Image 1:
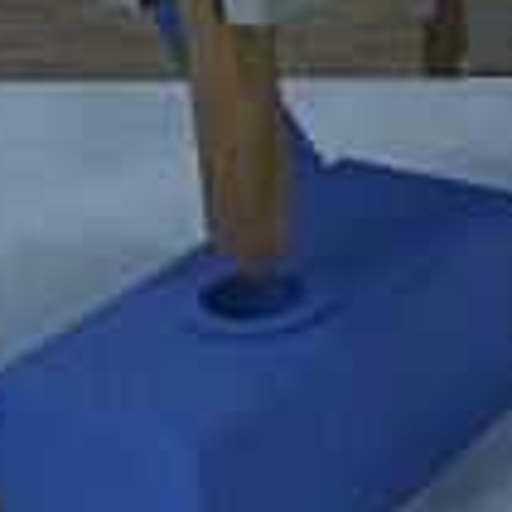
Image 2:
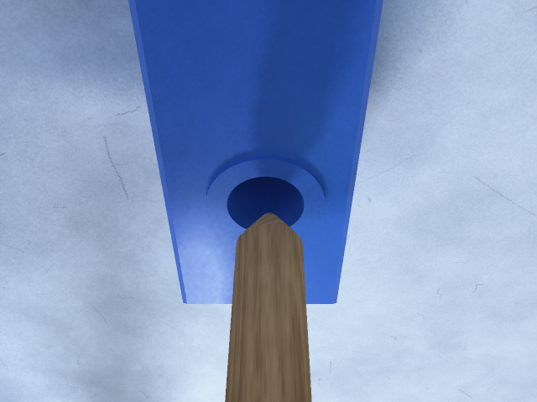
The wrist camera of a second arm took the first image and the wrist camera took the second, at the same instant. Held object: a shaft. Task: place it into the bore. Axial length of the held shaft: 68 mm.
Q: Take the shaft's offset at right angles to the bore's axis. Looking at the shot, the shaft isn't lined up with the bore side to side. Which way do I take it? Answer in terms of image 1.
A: Left

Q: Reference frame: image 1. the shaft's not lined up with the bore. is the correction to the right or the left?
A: to the left

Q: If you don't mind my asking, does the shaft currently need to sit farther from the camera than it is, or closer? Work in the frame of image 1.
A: farther
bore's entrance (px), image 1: (253, 295)
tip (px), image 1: (255, 273)
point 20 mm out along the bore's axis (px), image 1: (242, 192)
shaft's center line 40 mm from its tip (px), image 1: (232, 60)
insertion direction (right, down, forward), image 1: [0.06, 0.91, 0.40]
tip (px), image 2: (269, 219)
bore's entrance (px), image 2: (265, 206)
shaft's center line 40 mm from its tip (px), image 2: (268, 370)
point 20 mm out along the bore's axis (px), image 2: (265, 268)
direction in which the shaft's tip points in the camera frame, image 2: [0.01, -0.67, 0.74]
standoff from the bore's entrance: 4.6 mm
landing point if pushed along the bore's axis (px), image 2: (269, 206)
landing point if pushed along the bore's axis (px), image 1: (258, 296)
